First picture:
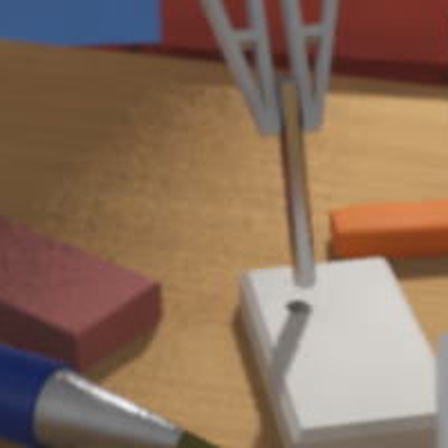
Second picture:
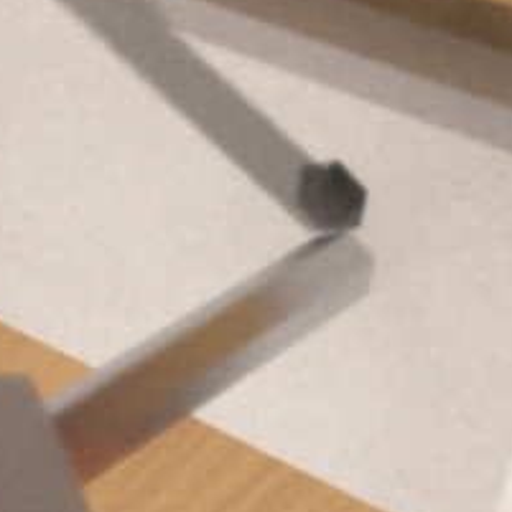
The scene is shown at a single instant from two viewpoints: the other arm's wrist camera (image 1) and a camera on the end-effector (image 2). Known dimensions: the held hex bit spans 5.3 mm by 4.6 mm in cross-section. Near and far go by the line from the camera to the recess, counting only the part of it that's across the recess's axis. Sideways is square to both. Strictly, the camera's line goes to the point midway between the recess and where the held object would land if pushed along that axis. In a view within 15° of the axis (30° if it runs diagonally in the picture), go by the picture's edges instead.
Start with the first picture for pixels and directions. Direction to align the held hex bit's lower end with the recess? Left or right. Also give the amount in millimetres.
left, 1.7 mm
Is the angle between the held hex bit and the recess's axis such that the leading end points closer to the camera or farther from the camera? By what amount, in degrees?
farther, 1 deg
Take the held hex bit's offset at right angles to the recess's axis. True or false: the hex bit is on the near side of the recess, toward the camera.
False
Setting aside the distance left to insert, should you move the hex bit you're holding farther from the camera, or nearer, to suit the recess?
Nearer
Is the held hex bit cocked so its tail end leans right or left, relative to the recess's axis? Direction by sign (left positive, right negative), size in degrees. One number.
5
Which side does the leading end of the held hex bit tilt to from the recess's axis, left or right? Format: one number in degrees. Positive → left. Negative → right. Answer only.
-5
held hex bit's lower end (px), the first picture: (305, 284)
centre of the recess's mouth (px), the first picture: (297, 306)
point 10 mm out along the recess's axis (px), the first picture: (297, 267)
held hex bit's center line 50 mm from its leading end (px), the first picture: (285, 78)
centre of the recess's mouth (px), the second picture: (330, 196)
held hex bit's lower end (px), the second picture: (344, 263)
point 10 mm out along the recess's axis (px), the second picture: (254, 252)
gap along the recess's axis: 3.4 mm
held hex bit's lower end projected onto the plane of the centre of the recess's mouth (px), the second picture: (368, 244)
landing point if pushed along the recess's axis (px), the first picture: (305, 297)
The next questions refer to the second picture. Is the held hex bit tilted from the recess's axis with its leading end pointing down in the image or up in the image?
down
